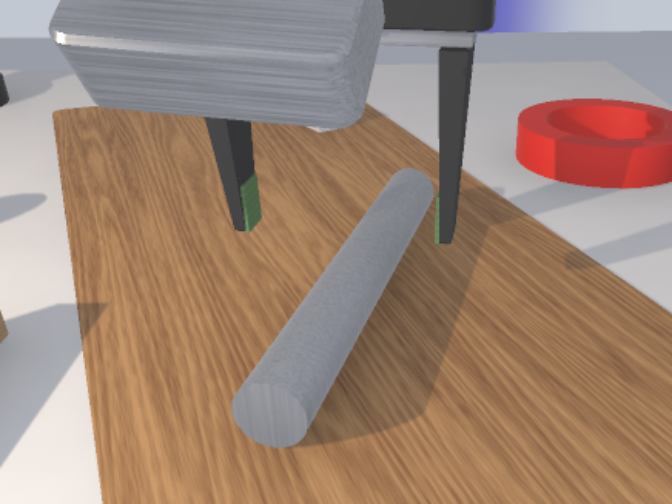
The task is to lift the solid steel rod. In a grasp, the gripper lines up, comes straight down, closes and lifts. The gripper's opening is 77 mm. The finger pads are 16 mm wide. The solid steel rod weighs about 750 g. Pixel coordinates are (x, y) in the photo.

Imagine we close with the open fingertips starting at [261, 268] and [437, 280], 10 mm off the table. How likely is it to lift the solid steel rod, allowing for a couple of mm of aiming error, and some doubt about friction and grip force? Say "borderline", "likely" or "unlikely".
likely
